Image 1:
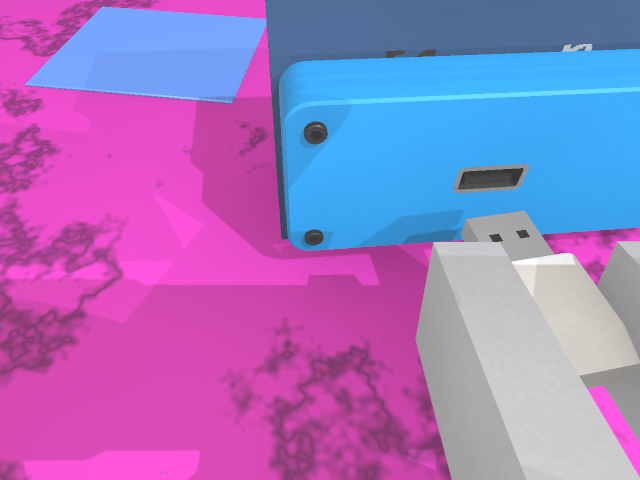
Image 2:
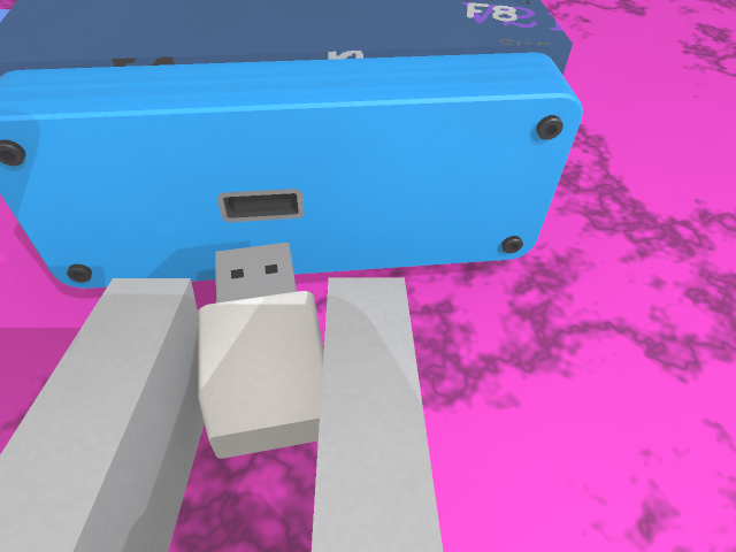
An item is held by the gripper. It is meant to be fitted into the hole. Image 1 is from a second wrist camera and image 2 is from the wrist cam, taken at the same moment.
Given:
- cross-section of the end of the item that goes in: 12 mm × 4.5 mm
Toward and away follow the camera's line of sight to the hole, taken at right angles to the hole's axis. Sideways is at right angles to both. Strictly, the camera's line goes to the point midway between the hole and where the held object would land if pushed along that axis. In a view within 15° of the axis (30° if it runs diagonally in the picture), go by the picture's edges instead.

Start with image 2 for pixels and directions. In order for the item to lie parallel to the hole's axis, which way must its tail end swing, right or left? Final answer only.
Left
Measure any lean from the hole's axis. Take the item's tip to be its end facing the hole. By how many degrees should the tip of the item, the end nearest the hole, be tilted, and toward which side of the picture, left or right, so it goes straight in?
5° to the right
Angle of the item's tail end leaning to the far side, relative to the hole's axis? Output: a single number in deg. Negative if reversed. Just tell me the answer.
-1
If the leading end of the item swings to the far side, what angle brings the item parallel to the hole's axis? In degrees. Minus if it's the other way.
-1
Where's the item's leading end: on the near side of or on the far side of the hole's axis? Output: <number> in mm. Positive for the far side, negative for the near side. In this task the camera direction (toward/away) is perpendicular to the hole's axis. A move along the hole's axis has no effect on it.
+3.7
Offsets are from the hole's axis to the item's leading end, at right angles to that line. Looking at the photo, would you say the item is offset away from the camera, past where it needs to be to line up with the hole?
Yes
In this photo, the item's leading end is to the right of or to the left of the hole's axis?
Left
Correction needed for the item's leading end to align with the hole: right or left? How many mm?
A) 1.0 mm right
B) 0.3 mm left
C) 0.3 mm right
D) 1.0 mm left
A
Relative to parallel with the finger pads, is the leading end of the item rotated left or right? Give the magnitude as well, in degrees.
10 degrees left
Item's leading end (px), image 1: (492, 221)
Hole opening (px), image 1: (490, 178)
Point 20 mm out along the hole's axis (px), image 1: (530, 257)
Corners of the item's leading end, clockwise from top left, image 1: (465, 217), (524, 209), (516, 225), (459, 234)
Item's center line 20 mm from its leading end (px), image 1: (545, 309)
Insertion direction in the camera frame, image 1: [-0.11, -0.75, 0.65]
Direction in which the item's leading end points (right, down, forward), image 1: [-0.20, -0.74, 0.64]
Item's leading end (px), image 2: (254, 255)
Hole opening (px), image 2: (261, 205)
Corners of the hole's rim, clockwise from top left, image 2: (222, 197), (296, 193), (298, 214), (227, 218)
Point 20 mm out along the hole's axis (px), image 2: (259, 296)
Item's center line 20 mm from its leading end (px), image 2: (263, 355)
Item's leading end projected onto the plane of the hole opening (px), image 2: (255, 221)
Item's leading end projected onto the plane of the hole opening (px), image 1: (478, 192)
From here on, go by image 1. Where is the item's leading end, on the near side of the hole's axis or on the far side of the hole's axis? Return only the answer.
Far side
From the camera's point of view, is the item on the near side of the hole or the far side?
The far side.
